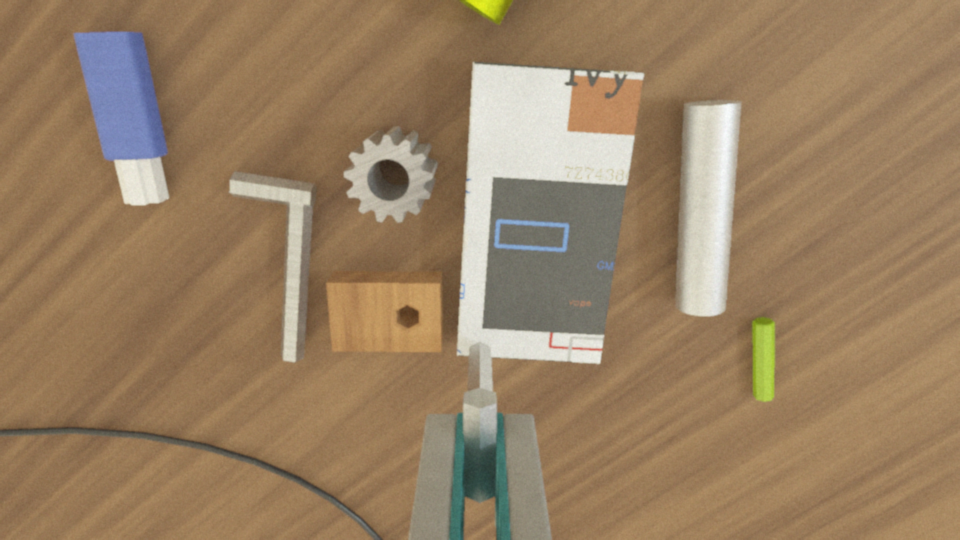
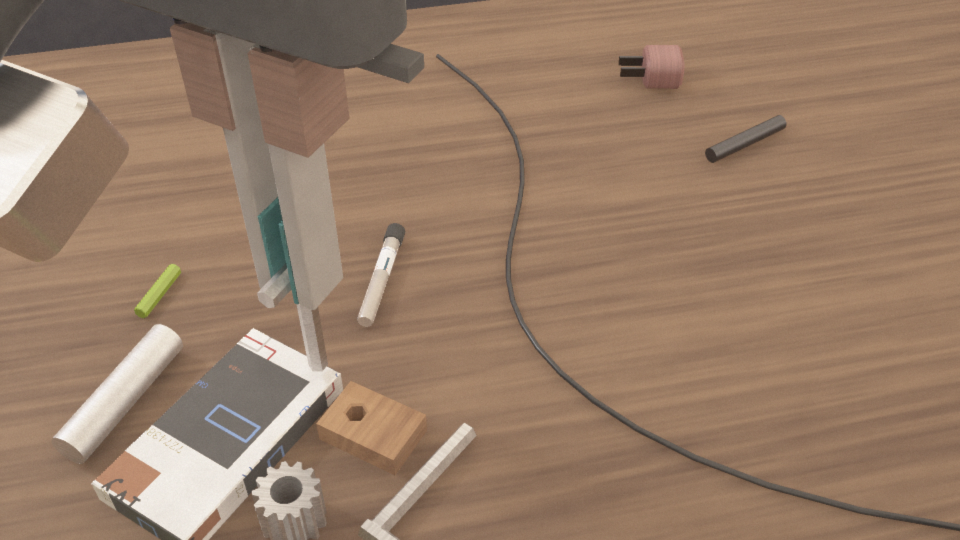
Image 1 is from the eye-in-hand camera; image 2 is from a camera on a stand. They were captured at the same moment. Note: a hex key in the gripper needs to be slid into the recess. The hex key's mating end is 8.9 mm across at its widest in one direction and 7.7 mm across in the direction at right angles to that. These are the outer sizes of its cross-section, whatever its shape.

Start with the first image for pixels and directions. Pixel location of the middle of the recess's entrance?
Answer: (407, 318)

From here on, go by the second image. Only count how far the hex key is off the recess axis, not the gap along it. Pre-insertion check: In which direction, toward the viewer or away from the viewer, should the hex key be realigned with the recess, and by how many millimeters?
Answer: Toward the viewer, 24.6 mm

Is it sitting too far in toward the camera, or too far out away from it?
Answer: Too far out away from it

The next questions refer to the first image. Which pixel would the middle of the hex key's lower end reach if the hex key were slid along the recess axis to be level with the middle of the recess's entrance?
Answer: (480, 342)

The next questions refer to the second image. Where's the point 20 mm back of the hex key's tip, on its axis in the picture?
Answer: (313, 336)

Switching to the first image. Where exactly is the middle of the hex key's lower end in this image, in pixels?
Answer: (480, 351)

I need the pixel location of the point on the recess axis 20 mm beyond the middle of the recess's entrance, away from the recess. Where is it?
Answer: (400, 344)

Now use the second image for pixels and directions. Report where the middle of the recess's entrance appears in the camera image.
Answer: (355, 412)

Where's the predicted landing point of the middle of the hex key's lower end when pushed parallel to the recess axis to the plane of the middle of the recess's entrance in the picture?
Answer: (320, 375)

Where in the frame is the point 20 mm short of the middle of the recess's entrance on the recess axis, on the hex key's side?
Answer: (351, 384)

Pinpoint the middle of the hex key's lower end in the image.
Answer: (318, 365)

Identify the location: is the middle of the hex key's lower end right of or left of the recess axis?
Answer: left
